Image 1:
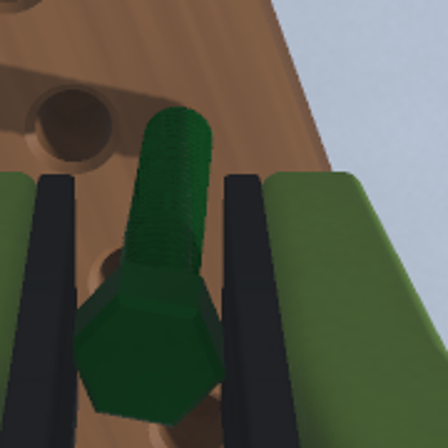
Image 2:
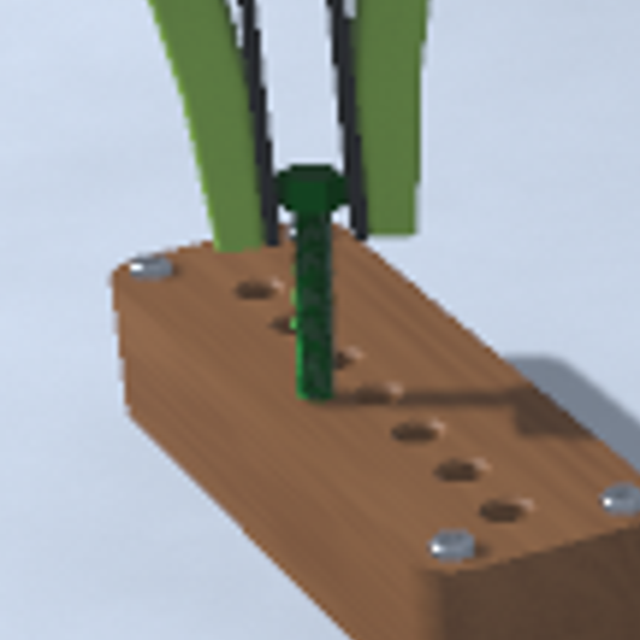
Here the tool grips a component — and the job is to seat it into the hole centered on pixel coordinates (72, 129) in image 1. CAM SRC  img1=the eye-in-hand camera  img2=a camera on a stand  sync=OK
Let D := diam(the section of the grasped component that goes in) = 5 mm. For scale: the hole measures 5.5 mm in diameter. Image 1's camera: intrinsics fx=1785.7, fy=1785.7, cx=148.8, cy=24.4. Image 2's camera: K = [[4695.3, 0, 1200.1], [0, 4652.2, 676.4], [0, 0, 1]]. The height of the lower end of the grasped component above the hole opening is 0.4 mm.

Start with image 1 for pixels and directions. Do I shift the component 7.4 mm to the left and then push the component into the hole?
No. Swing the component's back end 4° to the right and 4° toward the viewer, pivoting on its tip. Then make that move, and guide it straight in.

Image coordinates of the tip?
[178, 136]

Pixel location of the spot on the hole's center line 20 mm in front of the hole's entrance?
[59, 251]

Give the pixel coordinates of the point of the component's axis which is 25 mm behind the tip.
[151, 325]

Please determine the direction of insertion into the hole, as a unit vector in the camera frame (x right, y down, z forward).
[0.00, -0.30, 0.95]

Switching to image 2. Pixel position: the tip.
[316, 395]

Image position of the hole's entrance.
[377, 394]

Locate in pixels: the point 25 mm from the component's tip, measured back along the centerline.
[312, 204]

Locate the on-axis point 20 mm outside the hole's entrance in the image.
[362, 247]

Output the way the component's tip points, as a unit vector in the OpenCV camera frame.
[-0.06, 0.91, 0.41]

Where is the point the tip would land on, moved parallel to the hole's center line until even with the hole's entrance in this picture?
[316, 398]

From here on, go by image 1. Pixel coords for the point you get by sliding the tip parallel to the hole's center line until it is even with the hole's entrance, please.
[178, 134]

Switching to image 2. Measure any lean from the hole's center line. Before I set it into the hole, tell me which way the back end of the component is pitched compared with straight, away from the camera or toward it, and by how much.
Away from the camera by 4°

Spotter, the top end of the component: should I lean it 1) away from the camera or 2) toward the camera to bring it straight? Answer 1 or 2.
2
